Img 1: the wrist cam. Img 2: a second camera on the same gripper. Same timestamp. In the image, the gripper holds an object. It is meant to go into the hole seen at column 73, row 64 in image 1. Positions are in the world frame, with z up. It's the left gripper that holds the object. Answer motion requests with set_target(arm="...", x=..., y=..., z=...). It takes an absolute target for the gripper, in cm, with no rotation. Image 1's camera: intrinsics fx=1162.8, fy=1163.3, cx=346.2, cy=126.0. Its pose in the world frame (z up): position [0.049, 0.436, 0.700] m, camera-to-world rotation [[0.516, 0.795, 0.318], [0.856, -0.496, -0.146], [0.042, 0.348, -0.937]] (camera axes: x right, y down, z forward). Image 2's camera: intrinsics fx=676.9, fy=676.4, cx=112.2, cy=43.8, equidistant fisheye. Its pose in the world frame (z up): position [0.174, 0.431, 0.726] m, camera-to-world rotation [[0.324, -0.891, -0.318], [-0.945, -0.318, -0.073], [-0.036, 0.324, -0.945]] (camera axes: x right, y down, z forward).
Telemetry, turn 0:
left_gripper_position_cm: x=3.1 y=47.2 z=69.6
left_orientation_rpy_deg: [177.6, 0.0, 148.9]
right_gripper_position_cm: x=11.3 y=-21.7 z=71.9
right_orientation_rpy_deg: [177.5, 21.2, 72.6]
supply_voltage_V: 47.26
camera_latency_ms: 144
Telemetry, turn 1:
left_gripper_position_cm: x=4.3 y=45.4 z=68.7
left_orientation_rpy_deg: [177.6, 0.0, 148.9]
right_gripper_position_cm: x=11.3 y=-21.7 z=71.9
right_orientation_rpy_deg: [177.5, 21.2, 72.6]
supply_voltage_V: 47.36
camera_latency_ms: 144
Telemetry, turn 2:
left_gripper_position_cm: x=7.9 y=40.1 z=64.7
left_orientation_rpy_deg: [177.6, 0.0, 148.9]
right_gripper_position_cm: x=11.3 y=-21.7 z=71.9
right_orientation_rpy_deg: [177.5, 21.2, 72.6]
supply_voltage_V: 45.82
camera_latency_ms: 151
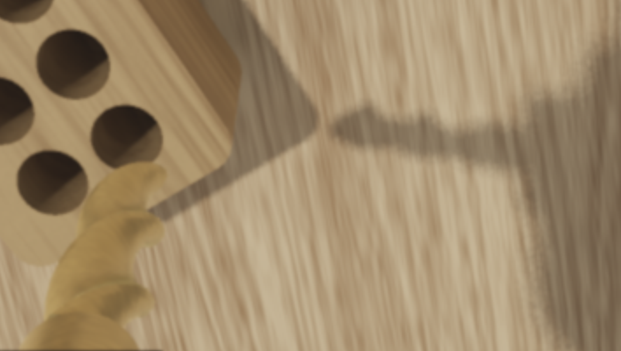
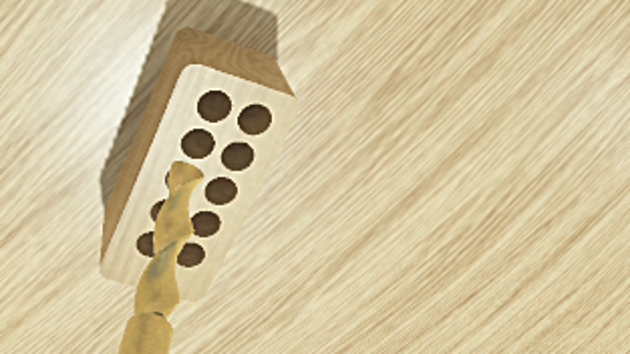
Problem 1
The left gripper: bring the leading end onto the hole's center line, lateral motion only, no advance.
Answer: set_target(arm="left", x=6.8, y=39.0, z=64.7)
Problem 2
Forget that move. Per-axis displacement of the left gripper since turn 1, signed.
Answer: x=3.6 y=-5.3 z=-4.0
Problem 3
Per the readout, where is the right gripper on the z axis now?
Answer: 71.9 cm
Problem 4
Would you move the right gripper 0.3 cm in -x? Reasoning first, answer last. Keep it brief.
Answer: Now at x=11.3 y=-21.7 z=71.9
Move by x=-0.3 y=0.0 z=0.0
x: 11.3 - 0.3 = 11.0
y: -21.7 + 0.0 = -21.7
z: 71.9 + 0.0 = 71.9
=> set_target(arm="right", x=11.0, y=-21.7, z=71.9)
